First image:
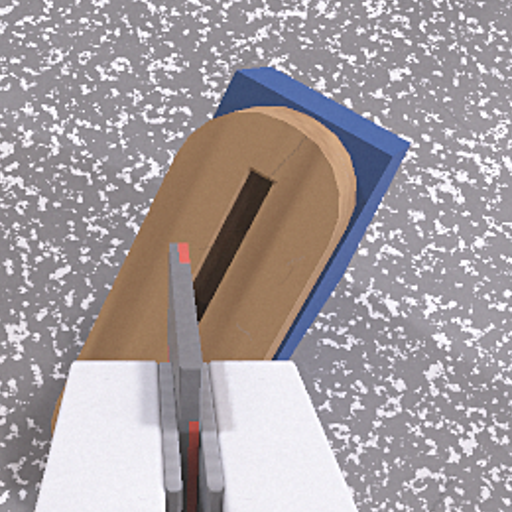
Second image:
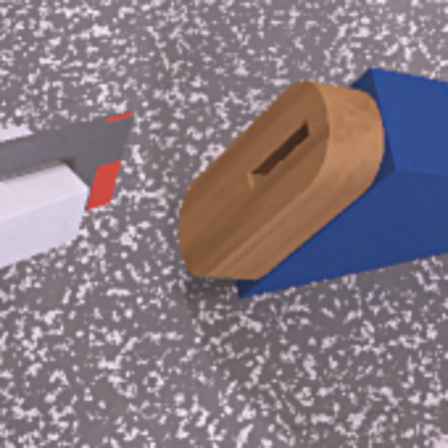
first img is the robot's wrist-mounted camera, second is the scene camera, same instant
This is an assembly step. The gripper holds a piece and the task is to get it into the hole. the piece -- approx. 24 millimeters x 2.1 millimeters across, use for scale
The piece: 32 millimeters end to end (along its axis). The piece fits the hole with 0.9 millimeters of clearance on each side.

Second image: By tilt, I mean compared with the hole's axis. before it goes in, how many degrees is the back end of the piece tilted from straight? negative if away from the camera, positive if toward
+12°
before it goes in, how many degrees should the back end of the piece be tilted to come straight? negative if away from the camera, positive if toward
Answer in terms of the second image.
-12°
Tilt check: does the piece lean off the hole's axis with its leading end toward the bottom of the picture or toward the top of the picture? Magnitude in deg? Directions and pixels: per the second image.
19 deg up
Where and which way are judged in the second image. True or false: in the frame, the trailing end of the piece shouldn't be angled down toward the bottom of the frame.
True
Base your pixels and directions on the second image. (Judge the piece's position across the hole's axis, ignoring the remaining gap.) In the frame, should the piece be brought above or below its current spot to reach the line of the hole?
Above
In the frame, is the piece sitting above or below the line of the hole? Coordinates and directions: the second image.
Below
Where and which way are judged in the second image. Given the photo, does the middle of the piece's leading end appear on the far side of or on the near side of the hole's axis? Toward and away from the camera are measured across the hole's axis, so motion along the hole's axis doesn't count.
near side
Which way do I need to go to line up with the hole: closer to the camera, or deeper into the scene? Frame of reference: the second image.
Deeper into the scene.
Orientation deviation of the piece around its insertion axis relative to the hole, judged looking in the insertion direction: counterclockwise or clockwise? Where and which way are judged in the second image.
counterclockwise
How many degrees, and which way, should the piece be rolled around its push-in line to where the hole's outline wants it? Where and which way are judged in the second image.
24° clockwise.
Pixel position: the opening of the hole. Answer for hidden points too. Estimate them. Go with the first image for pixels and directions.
(222, 252)
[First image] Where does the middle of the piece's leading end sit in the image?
(176, 338)
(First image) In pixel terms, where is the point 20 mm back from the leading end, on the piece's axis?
(182, 419)
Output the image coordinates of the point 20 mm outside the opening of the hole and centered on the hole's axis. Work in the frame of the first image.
(183, 277)
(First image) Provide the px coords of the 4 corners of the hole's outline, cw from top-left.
(250, 170), (272, 183), (195, 328), (175, 316)
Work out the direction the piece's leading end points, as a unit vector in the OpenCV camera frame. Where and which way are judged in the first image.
[0.00, -0.48, 0.88]
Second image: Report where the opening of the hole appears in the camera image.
(277, 154)
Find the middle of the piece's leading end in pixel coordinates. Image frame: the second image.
(119, 157)
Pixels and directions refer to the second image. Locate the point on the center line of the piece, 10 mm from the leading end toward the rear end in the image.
(80, 168)
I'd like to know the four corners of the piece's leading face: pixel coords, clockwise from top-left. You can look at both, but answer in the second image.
(128, 110), (134, 115), (111, 203), (105, 198)
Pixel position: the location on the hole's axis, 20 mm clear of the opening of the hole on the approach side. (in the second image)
(203, 144)
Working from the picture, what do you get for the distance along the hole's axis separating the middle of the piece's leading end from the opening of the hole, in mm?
41.6
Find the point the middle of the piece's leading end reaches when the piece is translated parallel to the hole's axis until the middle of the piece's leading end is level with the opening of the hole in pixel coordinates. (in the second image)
(282, 177)
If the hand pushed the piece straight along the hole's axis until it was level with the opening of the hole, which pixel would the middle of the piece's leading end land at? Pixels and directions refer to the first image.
(259, 272)
